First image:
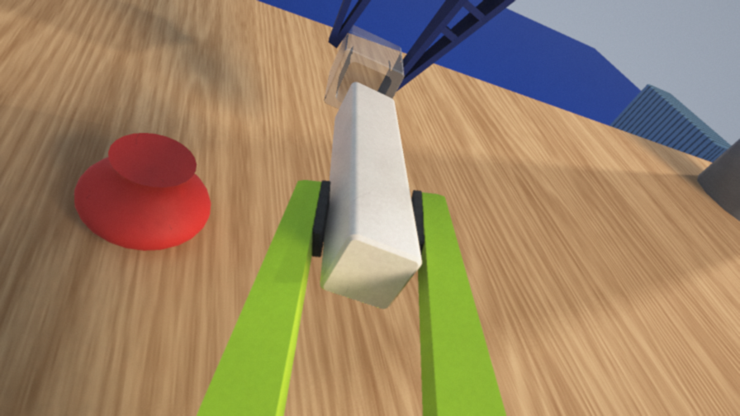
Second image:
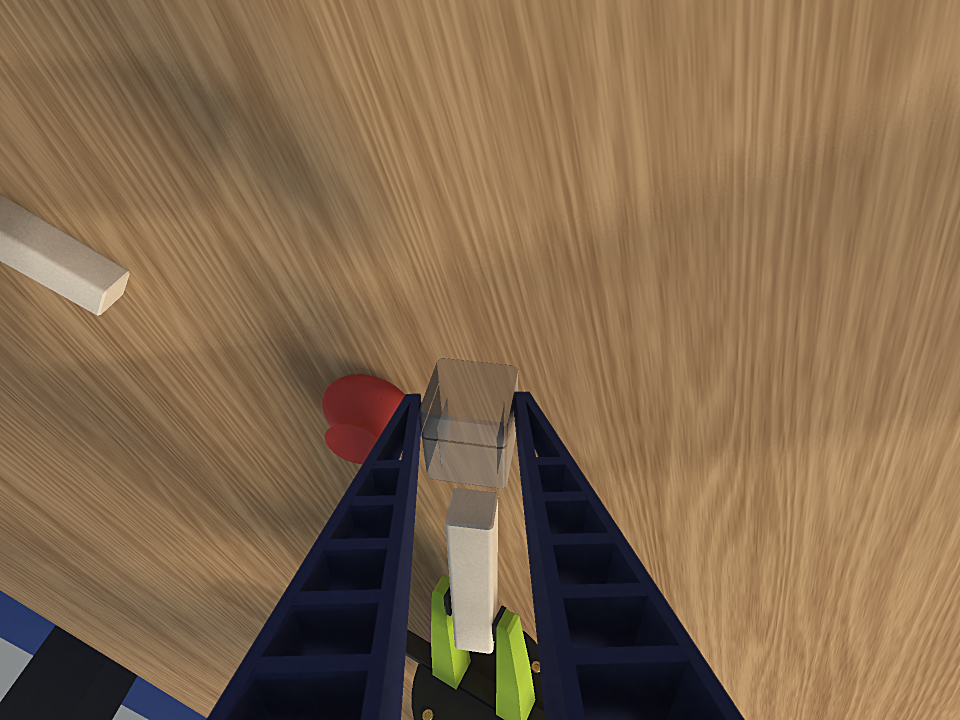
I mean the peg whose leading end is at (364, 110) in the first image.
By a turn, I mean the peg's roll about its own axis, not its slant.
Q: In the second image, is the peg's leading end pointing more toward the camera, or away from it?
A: Toward

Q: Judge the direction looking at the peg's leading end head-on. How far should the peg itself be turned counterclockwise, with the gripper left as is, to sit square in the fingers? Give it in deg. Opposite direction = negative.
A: -20.6
